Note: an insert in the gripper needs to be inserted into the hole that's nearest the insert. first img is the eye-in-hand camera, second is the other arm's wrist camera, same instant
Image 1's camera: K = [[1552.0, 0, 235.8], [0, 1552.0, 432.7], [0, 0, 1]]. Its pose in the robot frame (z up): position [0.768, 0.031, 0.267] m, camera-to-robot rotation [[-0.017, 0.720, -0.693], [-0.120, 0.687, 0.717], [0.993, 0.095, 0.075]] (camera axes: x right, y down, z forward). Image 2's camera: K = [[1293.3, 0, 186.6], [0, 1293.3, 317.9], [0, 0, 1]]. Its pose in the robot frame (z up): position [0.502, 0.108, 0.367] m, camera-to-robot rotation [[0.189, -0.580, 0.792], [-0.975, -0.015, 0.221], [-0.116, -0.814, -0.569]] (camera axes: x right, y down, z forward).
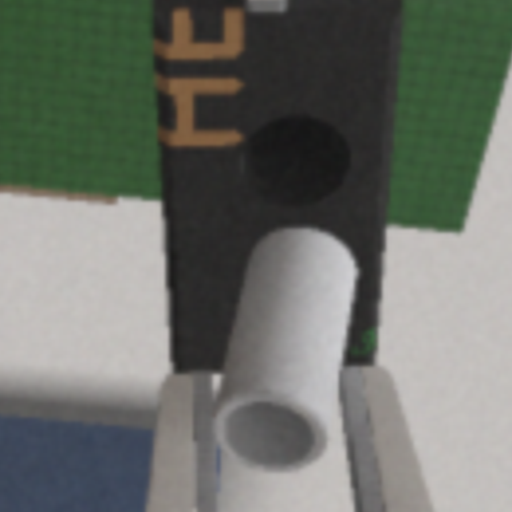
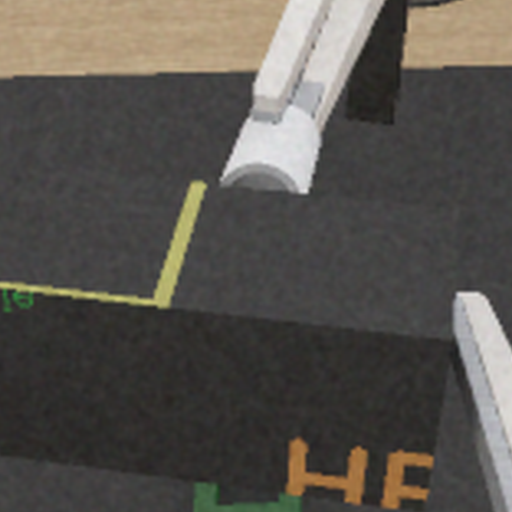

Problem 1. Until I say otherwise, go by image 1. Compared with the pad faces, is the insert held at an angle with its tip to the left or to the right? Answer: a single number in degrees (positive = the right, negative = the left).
11.7
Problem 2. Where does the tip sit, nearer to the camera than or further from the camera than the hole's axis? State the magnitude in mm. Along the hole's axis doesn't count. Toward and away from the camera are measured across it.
further, 6.1 mm
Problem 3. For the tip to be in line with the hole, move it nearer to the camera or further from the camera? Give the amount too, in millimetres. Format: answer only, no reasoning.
nearer, 6.1 mm
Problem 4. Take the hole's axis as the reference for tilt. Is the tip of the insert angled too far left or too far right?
Too far right
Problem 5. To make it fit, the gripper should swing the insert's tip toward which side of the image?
Left
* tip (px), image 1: [302, 270]
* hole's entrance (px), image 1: [295, 162]
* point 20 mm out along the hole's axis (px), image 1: [309, 285]
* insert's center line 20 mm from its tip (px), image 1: [274, 404]
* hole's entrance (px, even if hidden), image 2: [296, 260]
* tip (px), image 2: [258, 204]
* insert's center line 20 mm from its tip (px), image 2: [277, 150]
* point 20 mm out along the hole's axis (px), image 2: [314, 170]
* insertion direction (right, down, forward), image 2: [-0.18, 0.63, -0.76]
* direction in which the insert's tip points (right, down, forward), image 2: [-0.18, 0.46, -0.87]
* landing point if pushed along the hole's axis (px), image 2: [246, 253]
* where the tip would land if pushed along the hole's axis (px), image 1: [295, 207]
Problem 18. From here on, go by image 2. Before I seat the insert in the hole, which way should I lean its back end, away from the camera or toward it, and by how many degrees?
Toward the camera, by 11.6 degrees.
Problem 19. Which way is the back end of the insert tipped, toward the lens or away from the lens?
Away from the lens
